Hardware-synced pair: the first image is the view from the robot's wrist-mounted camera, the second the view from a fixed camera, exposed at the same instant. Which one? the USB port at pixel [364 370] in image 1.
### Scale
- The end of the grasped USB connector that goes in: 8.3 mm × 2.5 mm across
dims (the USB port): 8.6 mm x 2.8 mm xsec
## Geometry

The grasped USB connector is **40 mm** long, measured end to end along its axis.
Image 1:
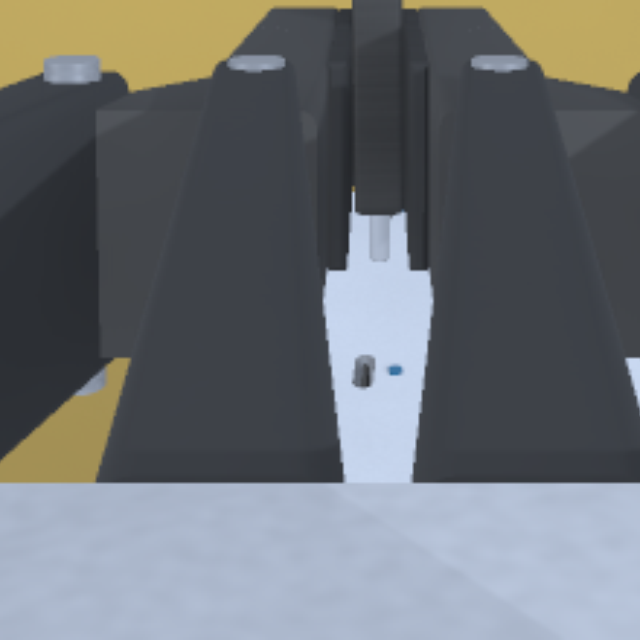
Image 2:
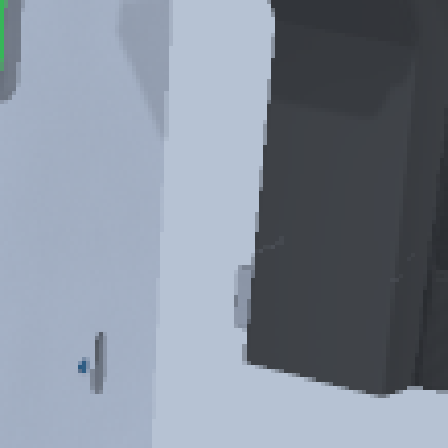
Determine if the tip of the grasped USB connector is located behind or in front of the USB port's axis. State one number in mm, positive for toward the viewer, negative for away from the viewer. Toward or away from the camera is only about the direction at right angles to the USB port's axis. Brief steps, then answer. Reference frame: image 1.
Image 1: tip at [379, 249], USB port at [364, 370]
Image 2: tip at [238, 296], USB port at [99, 363]
Let g be the gap along the axis, d the offset away from image 1's camera, and s the offset to the right in image 1
s ≈ 2.1 mm
In image 1 it looks 14.0 mm out along the axis: 0.87 g + 0.49 d = 14.0
In image 2 it looks -10.9 mm across the axis (down is positive): 0.97 d + 0.23 s = -10.9
Solving: g = 22.7 mm, d = -11.7 mm
Answer: +11.7
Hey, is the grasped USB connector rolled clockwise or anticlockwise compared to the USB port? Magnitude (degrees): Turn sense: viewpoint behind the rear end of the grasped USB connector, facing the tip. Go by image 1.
Anticlockwise, 3 degrees
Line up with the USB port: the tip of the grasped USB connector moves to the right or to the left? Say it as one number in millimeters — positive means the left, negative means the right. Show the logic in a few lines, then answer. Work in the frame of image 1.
Tip at [379, 249], USB port at [364, 370]
Gap along the axis ≈ 22.7 mm
Pushed straight in, it lands at [380, 419]
Its miss has a component of 16.3 px to the right
Scale that way ≈ 7.72 px/mm
Offset = 16.3 / 7.72 = 2.1 mm
Answer: +2.1
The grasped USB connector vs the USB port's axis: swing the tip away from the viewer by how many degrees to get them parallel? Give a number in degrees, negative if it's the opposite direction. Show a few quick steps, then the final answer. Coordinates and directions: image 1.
If it were straight, the grasped USB connector would be seen about 65° from end-on
It's seen about 68° from end-on
Its rear end leans 68 - 65 = 3° away from the viewer, so its tip points toward the viewer
Answer: +3
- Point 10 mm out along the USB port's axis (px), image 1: [363, 301]
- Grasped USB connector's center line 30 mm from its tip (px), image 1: [377, 7]
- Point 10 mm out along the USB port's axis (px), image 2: [162, 371]
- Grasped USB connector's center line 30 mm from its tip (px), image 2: [444, 330]
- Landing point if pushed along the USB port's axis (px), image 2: [91, 279]
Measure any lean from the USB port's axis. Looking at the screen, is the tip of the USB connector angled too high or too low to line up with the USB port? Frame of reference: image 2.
Too high
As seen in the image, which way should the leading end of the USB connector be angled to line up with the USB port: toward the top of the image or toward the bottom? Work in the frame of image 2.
bottom
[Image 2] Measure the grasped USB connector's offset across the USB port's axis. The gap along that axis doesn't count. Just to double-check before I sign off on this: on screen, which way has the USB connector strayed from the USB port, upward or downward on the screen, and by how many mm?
Upward, 10.9 mm
